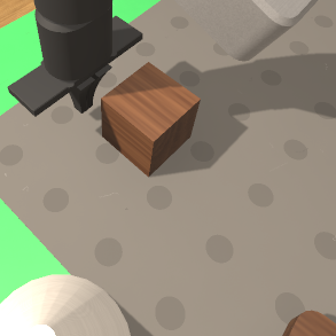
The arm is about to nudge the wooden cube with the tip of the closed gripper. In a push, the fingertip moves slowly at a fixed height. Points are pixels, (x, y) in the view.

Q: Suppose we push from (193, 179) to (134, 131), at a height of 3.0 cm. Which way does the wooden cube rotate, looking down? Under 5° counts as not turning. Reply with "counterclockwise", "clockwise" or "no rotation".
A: clockwise
